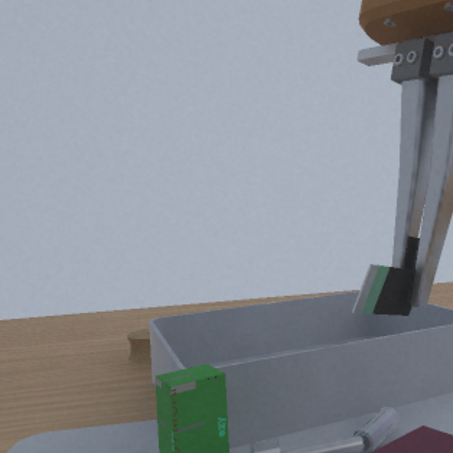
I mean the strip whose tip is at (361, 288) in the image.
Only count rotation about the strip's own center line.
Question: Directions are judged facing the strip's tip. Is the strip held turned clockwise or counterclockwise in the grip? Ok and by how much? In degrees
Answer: 15.6 degrees clockwise

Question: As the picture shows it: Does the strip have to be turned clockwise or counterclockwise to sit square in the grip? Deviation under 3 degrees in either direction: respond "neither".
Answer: Counterclockwise

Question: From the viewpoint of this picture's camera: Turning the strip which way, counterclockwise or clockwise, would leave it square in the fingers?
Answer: Counterclockwise

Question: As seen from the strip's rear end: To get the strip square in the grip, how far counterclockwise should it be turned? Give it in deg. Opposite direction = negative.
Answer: -15.6
